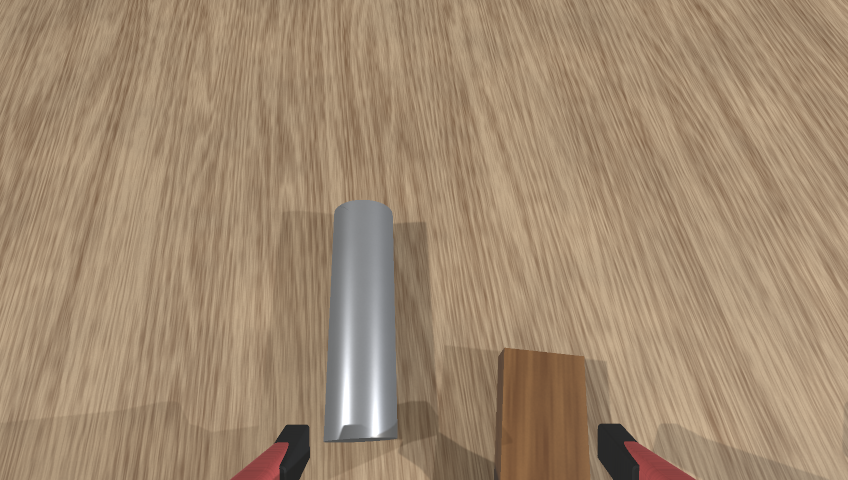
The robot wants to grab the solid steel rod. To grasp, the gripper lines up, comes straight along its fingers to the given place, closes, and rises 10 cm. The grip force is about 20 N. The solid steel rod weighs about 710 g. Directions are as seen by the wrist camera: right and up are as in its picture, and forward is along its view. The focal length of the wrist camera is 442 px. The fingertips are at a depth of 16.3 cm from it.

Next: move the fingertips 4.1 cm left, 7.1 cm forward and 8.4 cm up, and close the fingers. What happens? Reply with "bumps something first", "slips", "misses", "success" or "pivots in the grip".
slips

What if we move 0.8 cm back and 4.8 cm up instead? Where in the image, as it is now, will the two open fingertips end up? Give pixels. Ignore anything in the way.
(303, 316) and (606, 315)

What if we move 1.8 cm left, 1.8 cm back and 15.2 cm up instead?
(240, 4) and (562, 2)
